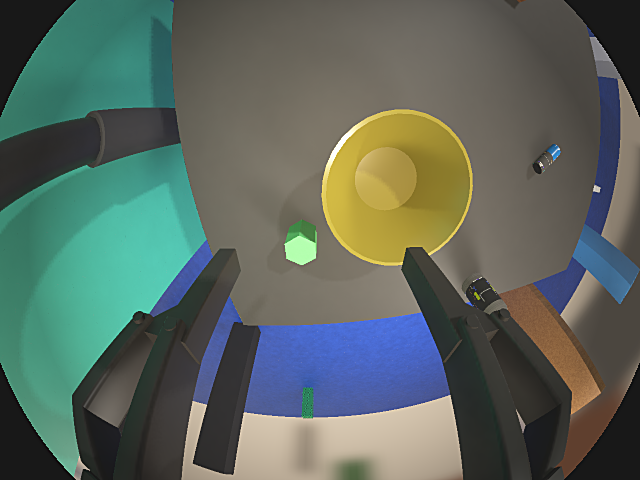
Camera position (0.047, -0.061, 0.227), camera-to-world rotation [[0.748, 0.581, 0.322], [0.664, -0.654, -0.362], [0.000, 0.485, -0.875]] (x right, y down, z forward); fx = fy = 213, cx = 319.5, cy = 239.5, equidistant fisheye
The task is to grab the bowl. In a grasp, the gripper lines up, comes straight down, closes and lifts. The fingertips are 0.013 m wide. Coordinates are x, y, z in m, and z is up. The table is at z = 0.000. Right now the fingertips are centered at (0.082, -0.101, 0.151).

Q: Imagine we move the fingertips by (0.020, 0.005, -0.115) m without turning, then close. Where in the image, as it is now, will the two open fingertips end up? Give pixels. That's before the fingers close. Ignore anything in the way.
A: (300, 199) and (379, 199)

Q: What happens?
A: It swings in the fingers, since they grip too far from its center of mass.

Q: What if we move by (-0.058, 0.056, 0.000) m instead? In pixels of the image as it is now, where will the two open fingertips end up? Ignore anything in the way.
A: (202, 76) and (410, 67)

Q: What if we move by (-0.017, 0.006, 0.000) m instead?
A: (213, 229) and (390, 227)

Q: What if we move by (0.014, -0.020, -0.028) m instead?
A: (256, 267) and (377, 266)

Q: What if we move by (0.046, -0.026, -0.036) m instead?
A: (291, 289) and (395, 287)

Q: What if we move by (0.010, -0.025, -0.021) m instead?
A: (243, 274) and (368, 274)

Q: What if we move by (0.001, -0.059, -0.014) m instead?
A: (207, 301) and (319, 307)

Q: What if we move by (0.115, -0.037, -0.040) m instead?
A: (346, 329) and (423, 323)

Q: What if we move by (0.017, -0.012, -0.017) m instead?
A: (263, 273) and (395, 271)
